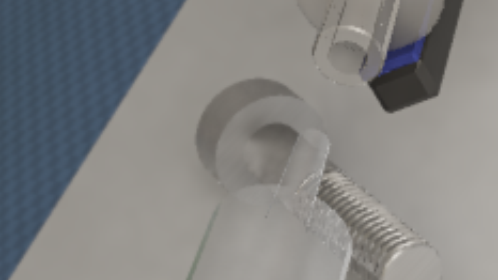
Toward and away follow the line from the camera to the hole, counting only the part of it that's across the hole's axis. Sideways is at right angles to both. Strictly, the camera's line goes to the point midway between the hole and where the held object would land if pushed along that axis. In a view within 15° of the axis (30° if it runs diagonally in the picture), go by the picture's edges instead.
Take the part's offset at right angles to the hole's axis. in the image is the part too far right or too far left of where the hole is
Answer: too far left

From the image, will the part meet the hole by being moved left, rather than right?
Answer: No

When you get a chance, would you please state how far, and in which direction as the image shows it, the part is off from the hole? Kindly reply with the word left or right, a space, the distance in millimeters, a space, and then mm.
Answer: left 1 mm

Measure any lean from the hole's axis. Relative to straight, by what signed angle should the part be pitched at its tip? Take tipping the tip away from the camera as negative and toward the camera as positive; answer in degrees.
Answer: -2°
